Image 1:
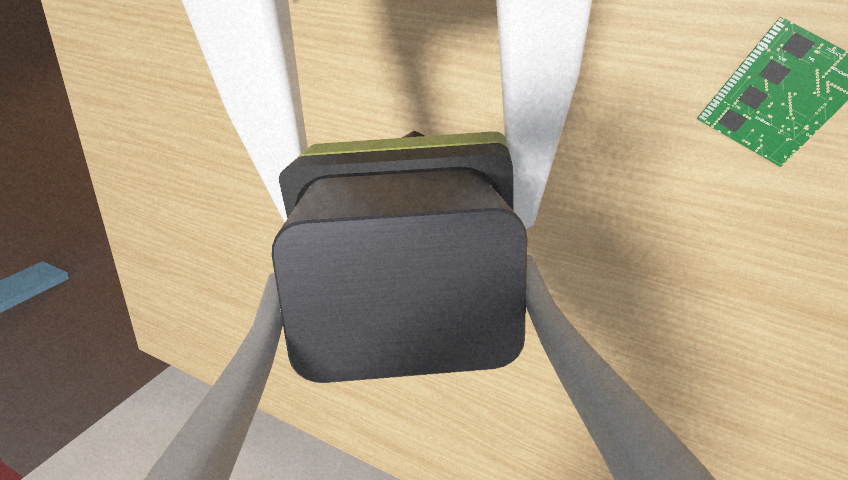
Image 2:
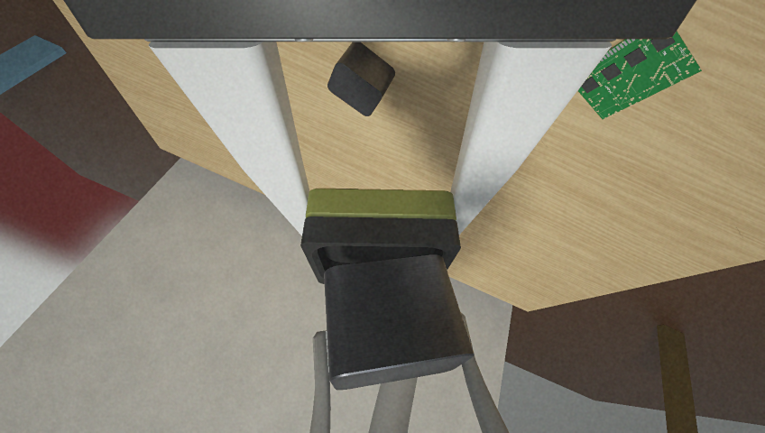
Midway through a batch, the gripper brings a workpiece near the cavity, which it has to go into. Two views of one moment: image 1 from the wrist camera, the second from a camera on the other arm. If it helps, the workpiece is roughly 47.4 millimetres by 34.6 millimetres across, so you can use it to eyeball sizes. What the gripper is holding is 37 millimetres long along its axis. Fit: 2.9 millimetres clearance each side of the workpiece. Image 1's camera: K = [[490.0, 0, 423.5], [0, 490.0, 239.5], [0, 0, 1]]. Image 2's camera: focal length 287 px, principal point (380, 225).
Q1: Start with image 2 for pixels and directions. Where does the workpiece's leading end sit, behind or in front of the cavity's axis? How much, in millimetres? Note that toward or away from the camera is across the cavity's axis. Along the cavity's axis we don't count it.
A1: 5.9 mm in front
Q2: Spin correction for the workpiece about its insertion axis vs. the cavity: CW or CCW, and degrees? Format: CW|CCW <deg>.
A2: CCW 2
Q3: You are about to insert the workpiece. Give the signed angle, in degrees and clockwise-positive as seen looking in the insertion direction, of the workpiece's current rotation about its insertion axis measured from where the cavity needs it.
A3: +2°
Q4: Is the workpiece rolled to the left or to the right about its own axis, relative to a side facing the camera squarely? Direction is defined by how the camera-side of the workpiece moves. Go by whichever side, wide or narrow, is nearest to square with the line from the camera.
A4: right
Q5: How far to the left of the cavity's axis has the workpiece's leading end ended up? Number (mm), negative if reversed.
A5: -1.5
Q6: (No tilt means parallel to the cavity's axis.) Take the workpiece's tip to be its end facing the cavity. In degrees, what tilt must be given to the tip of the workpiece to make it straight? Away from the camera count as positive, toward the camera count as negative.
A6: -5°
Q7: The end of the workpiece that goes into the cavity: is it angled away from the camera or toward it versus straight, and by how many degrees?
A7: Away from the camera, 5°
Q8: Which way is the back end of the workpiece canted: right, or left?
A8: It's canted right.
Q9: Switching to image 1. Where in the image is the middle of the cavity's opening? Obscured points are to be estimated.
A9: (401, 246)
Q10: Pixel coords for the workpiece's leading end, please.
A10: (400, 238)
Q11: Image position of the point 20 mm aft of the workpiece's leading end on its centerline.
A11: (402, 267)
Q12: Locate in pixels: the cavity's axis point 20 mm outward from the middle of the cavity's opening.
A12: (391, 282)
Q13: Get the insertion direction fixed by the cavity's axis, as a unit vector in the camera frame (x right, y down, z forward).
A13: [0.08, -0.43, 0.90]
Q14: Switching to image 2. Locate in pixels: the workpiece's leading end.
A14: (383, 278)
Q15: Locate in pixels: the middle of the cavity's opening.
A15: (379, 267)
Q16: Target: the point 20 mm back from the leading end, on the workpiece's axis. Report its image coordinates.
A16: (391, 326)
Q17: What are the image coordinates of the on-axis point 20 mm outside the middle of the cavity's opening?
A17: (379, 312)
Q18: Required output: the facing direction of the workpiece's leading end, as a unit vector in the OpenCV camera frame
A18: [-0.16, -0.81, 0.57]
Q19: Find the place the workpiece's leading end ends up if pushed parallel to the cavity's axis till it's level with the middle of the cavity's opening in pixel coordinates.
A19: (383, 262)
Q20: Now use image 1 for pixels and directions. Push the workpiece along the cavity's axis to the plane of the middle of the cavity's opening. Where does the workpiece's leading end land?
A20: (403, 227)
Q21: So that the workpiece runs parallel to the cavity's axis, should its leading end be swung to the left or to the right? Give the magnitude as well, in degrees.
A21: 7° right
